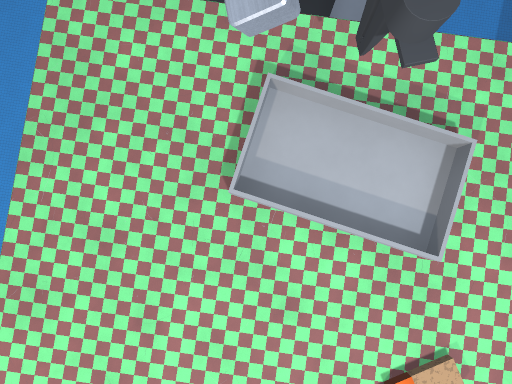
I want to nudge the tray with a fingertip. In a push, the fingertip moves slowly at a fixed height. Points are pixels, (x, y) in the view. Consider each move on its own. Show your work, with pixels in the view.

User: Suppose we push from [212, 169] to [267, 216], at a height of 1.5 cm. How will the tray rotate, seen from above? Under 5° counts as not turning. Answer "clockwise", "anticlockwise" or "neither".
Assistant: Center of mass: [347, 168]
Looking along the push, its line passes 9.1 cm right of the center of mass.
Pushing on the right turns it counterclockwise.
Answer: anticlockwise

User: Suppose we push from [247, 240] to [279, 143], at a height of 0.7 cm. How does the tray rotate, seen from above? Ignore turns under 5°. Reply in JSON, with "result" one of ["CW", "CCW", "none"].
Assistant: Center of mass: [347, 168]
Looking along the push, its line passes 7.5 cm left of the center of mass.
Pushing on the left turns it clockwise.
Answer: {"result": "CW"}

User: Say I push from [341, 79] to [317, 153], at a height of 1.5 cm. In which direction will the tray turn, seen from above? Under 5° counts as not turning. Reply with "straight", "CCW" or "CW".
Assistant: Center of mass: [347, 168]
Looking along the push, its line passes 3.5 cm right of the center of mass.
Pushing on the right turns it counterclockwise.
Answer: CCW
